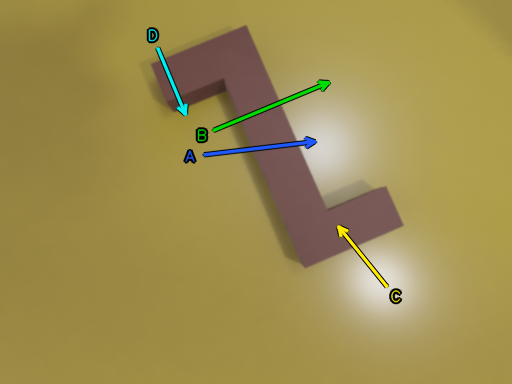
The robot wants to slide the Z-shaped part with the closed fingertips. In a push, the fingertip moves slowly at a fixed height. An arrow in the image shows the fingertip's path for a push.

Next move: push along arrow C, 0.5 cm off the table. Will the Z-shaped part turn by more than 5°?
No.

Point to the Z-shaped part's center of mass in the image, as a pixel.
(274, 147)
